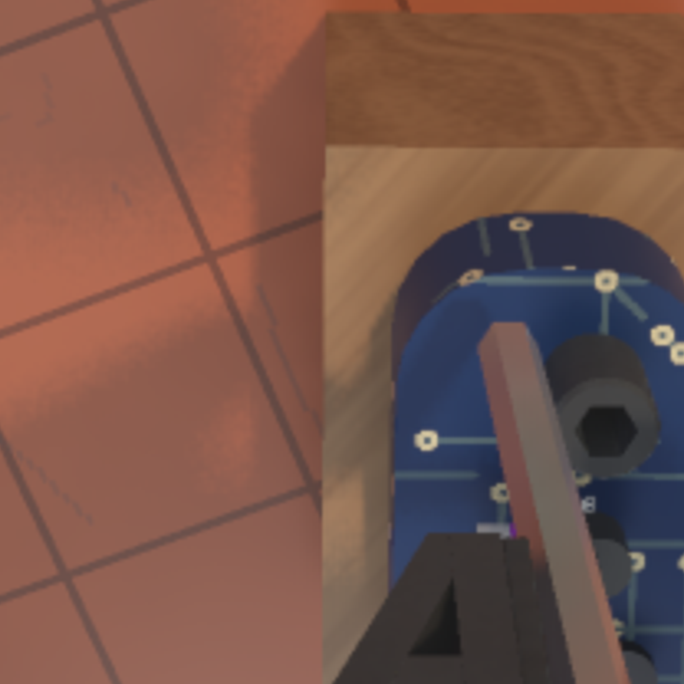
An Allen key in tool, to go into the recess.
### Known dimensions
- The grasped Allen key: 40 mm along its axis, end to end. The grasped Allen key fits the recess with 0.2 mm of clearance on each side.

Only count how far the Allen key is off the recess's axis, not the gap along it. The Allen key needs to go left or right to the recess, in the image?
Right
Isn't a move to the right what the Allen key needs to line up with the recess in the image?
Yes
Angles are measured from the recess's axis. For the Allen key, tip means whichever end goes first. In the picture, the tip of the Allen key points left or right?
left
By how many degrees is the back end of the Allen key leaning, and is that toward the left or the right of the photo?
2°, toward the right.
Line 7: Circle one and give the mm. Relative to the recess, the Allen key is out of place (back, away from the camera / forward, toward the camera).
Forward, toward the camera, 11.1 mm
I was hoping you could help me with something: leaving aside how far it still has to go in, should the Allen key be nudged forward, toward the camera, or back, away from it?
back
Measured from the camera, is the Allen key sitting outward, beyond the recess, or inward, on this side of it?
Inward
